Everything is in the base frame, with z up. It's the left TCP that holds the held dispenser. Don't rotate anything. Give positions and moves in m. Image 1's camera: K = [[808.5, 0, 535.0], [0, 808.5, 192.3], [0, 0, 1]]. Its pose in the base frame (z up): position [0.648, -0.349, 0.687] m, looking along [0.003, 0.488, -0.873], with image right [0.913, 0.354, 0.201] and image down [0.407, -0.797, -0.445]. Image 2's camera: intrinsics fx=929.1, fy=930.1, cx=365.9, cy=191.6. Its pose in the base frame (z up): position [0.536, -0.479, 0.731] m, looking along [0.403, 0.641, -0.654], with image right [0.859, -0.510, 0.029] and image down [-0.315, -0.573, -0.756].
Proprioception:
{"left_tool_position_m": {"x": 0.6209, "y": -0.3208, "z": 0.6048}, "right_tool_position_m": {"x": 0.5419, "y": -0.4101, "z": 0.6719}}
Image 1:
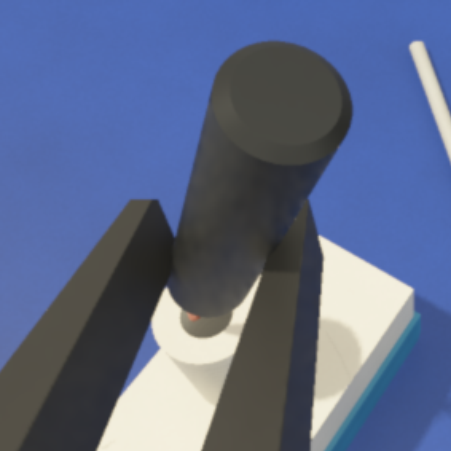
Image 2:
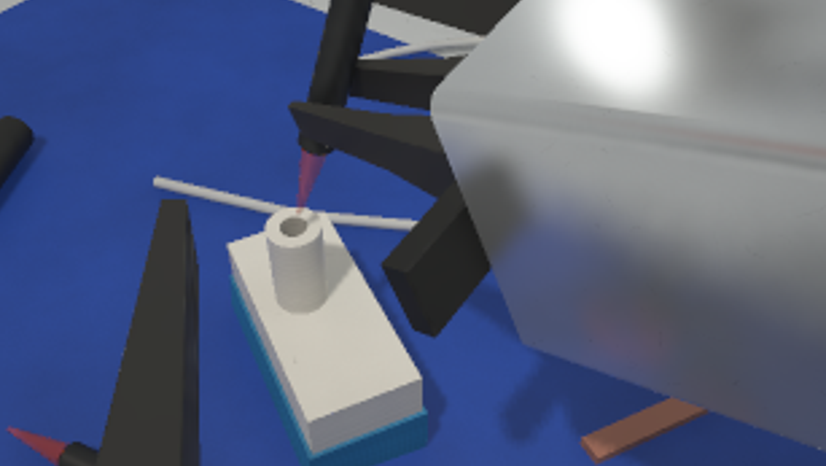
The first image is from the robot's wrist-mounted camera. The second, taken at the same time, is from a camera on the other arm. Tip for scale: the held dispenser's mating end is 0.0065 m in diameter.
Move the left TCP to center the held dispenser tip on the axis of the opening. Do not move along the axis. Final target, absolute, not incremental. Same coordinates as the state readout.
{"x": 0.6199, "y": -0.3185, "z": 0.6047}
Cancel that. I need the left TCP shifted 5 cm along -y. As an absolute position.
{"x": 0.6209, "y": -0.3708, "z": 0.6048}
